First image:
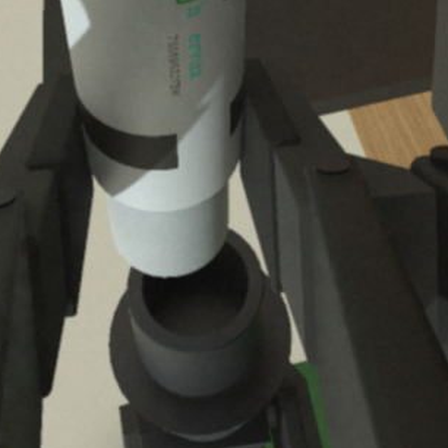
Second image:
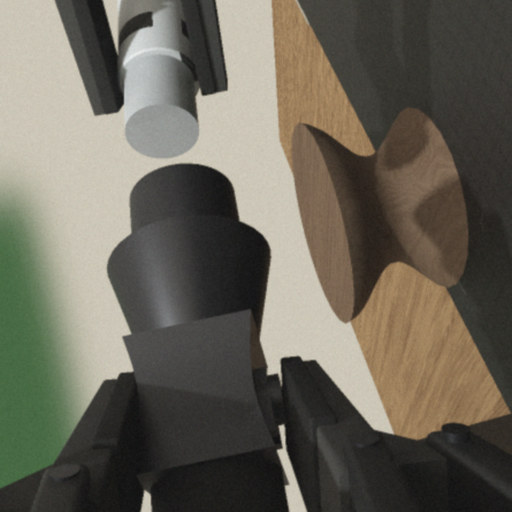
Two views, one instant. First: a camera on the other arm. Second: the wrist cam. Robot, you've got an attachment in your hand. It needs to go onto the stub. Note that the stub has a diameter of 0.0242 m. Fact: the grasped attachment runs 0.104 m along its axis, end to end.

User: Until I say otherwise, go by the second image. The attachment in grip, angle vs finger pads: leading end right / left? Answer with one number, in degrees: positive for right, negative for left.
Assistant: -3

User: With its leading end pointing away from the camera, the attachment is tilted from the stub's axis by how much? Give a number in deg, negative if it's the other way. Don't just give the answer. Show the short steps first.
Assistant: Leading end at [182, 199]
50 mm back along its center line: [200, 347]
If it were straight, that would be at [194, 347]
The difference has a component of 0.3 px farther from the camera
At about 1.75 px/mm, that's 0.3 / 1.75 = 0.2 mm
Its tail end leans asin(0.2 / 50) = 0° that way
So: 0

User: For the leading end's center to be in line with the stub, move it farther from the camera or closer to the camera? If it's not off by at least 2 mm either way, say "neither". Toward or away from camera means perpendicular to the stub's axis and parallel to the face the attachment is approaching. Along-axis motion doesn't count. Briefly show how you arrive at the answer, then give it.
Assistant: The second image: leading end at [182, 199], stub at [162, 132]
The first image: leading end at [195, 282], stub at [170, 220]
Let g be the gap along the axis, d the offset away from the second image's camera, and s the offset to the right in the second image
s ≈ 5.0 mm
In the second image it looks 19.9 mm out along the axis: 0.69 g + 0.72 d - 0.01 s = 19.9
In the first image it looks 13.8 mm out along the axis: 0.54 g - 0.82 d - 0.17 s = 13.8
Solving: g = 28.2 mm, d = 0.7 mm
So: neither

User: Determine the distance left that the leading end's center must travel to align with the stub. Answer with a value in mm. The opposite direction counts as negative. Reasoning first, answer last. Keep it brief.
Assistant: Leading end at [182, 199], stub at [162, 132]
Gap along the axis ≈ 28.2 mm
Pushed straight on, it lands at [177, 133]
Its miss has a component of 15.2 px right
Scale that way ≈ 3.06 px/mm
Offset = 15.2 / 3.06 = 5.0 mm
So: 5.0
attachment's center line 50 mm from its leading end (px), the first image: [204, 376]
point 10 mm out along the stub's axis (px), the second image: [163, 154]
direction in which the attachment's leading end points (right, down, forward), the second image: [-0.16, -0.81, 0.56]
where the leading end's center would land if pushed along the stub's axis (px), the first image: [192, 211]
